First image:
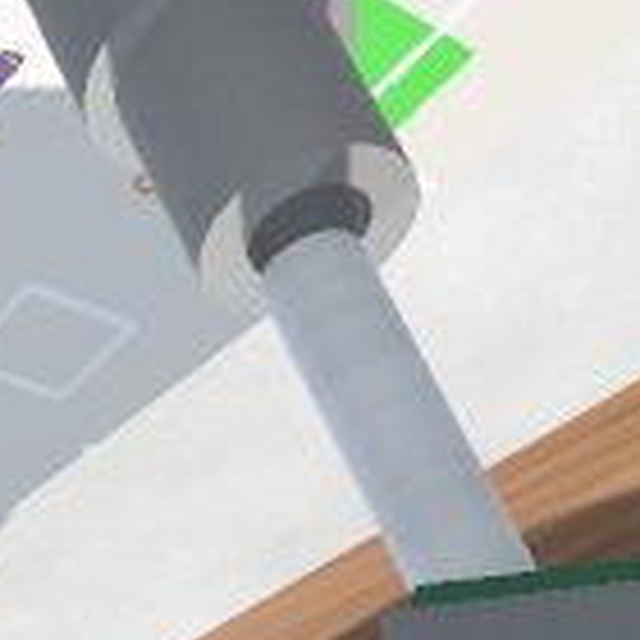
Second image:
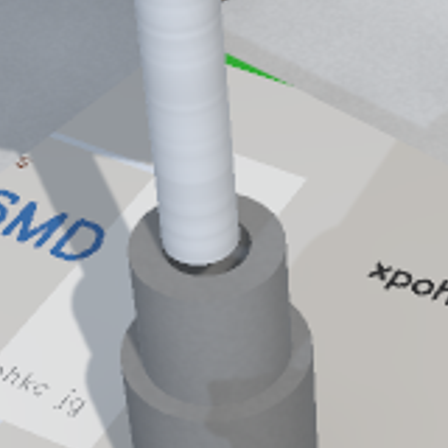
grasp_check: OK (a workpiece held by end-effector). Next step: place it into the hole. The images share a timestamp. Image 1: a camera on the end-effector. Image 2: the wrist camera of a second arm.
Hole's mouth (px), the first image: (310, 232)
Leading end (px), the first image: (312, 272)
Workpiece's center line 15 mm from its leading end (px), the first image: (411, 463)
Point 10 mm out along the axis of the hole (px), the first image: (375, 357)
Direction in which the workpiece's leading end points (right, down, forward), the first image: [-0.39, -0.83, 0.40]
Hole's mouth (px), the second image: (206, 244)
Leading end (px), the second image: (200, 237)
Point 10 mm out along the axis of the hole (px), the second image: (199, 163)
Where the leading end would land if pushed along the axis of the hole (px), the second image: (202, 253)
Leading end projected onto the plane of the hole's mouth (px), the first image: (298, 247)
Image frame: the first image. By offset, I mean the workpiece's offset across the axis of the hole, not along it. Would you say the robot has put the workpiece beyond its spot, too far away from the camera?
Yes
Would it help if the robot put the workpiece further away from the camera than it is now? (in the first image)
No
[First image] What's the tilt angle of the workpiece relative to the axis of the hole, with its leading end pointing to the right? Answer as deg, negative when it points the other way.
0
